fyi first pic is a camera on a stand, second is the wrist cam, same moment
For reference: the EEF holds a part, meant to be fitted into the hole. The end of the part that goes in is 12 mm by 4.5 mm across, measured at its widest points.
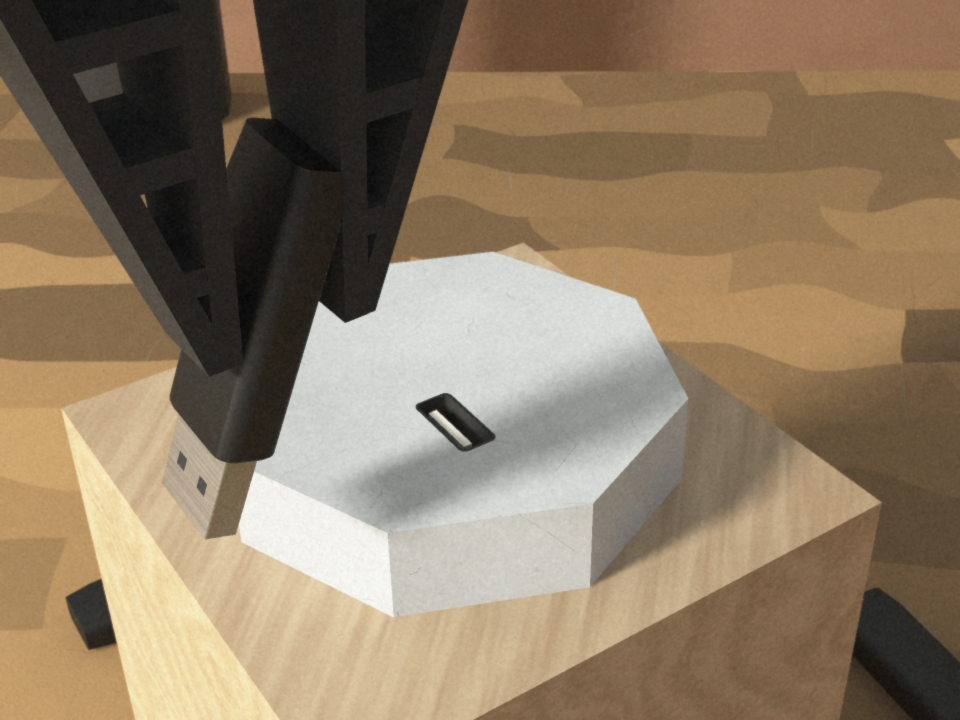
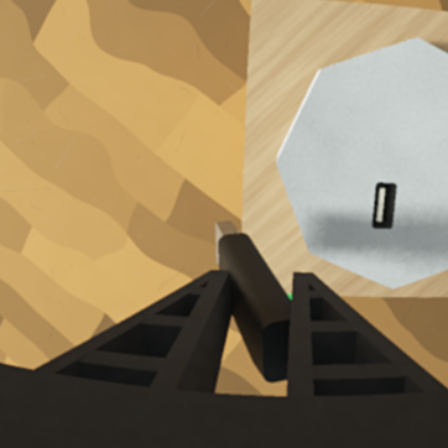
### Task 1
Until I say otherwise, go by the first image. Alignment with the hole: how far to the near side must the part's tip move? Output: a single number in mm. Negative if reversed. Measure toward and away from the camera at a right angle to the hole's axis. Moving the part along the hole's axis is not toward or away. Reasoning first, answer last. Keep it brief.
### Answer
The first image: leading end at [198, 509], hole at [454, 421]
The second image: leading end at [224, 242], hole at [384, 205]
Let g be the gap along the axis, d the offset away from the first image's camera, and s the offset to the right in the first image
s ≈ -35.1 mm
In the first image it looks -9.7 mm out along the axis: 0.79 g + 0.61 d + 0.07 s = -9.7
In the second image it looks -40.3 mm across the axis (right is positive): 0.87 d + 0.49 s = -40.3
Solving: g = 11.3 mm, d = -26.6 mm
Answer: -26.6

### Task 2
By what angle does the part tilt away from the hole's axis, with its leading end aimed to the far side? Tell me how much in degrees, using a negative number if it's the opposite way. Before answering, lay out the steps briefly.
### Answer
If it were straight, the part would be seen about 50° from end-on
It's seen about 56° from end-on
Its back end leans 56 - 50 = 6° to the far side, so its leading end points to the near side
Answer: -6

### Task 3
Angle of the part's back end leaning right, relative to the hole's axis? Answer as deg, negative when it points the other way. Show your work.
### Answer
Leading end at [198, 509]
30 mm back along its center line: [255, 296]
If it were straight, that would be at [161, 304]
The difference has a component of 91.8 px right
At about 9.03 px/mm, that's 91.8 / 9.03 = 10.2 mm
Its back end leans asin(10.2 / 30) = 20° that way, so its leading end points left
Answer: 20

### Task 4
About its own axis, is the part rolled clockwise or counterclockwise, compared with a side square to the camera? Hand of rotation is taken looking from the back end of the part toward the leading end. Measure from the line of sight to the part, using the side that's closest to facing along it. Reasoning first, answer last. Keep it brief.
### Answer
Across its leading end, its midline runs from [181, 511] to [214, 507]
Square to the camera, that would run from [179, 504] to [215, 513]
So it's rolled about 36° counterclockwise
Answer: counterclockwise

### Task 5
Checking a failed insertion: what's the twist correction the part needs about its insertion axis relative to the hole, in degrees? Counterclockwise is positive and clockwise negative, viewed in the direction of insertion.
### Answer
-3°
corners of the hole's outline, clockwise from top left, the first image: [416, 406], [446, 394], [494, 437], [463, 450]
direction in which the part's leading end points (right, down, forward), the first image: [-0.30, 0.85, 0.42]
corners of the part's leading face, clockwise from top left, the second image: [215, 221], [232, 220], [233, 261], [217, 263]
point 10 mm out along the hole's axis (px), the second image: [390, 216]
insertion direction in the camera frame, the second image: [0.00, -0.18, 0.98]
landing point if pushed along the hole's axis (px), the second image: [230, 228]
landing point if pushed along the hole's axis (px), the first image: [209, 575]

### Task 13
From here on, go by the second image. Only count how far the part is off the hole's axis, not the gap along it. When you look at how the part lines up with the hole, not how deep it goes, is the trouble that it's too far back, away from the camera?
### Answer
Yes

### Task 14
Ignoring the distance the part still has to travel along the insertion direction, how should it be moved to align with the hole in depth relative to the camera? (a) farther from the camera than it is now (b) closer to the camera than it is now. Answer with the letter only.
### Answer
b
